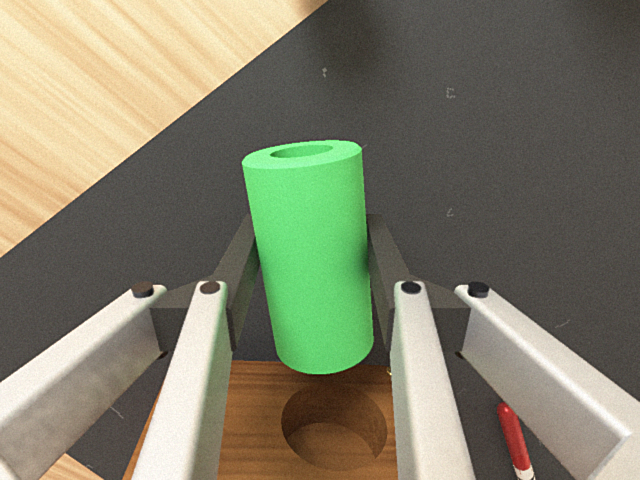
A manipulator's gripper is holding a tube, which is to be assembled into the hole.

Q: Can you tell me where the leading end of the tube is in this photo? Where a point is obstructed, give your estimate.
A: (324, 339)
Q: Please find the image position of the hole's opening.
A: (334, 421)
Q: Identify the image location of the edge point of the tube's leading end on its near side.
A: (318, 374)
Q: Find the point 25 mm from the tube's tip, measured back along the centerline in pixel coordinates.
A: (316, 276)
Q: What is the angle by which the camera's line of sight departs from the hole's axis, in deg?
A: 43
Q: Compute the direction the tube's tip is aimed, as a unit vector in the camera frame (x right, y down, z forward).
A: [0.10, 0.92, 0.39]
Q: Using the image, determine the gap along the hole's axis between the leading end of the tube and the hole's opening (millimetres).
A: 27
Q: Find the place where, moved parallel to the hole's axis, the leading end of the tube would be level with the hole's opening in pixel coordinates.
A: (317, 397)
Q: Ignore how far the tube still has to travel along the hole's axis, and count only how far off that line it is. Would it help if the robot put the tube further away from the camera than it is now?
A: No
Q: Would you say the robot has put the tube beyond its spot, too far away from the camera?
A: Yes
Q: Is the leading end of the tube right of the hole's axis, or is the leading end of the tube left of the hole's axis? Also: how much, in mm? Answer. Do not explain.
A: 7 mm left
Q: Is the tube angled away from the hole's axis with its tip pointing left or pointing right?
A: right
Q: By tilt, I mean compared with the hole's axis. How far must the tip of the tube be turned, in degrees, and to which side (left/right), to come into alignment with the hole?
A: 11 degrees, left
